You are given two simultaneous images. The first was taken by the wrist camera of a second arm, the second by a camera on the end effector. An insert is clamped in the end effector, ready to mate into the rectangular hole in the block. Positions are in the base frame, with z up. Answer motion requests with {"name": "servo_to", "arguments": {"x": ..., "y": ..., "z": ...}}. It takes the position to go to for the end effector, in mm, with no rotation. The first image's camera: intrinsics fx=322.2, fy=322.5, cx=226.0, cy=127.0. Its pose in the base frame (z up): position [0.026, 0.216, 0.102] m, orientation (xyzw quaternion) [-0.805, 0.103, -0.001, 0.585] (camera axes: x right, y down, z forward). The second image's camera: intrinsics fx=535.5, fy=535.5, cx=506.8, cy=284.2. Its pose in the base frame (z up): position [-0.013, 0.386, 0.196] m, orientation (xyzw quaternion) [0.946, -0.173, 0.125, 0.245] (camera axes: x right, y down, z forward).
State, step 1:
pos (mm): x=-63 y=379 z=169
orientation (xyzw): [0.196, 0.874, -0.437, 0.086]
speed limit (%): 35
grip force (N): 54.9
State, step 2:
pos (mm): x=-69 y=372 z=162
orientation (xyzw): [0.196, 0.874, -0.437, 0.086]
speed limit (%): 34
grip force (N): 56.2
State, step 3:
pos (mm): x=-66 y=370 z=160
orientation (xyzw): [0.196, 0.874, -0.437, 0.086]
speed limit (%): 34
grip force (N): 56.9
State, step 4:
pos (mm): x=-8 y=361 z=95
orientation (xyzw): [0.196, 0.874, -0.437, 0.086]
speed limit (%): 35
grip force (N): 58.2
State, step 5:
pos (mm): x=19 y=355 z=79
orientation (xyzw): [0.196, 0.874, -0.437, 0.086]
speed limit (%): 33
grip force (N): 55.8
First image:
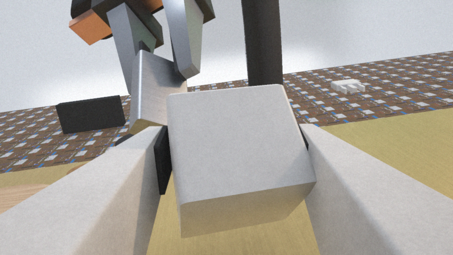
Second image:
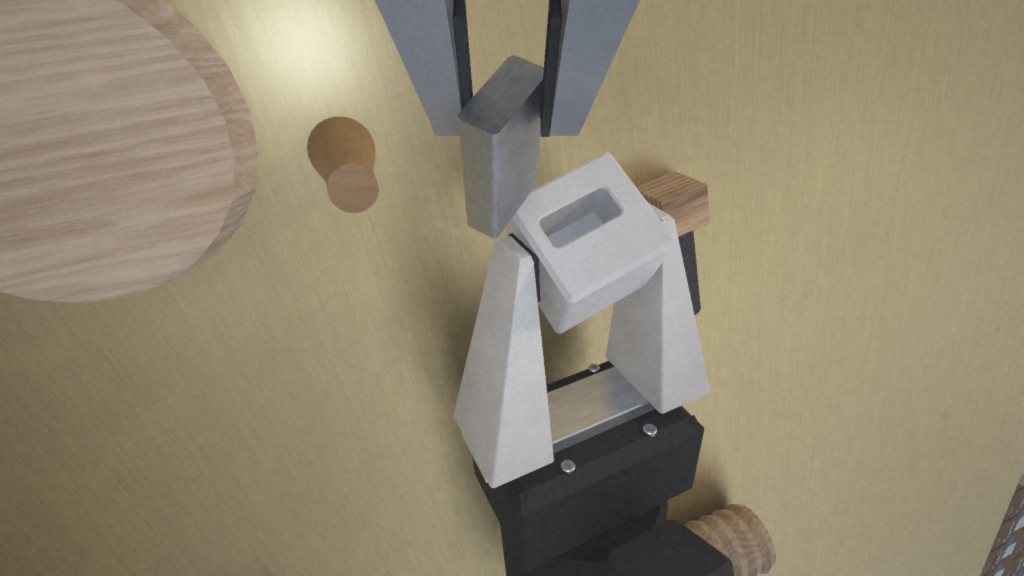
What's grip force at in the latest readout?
55.8 N
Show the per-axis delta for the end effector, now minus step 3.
x=85 y=-15 z=-81
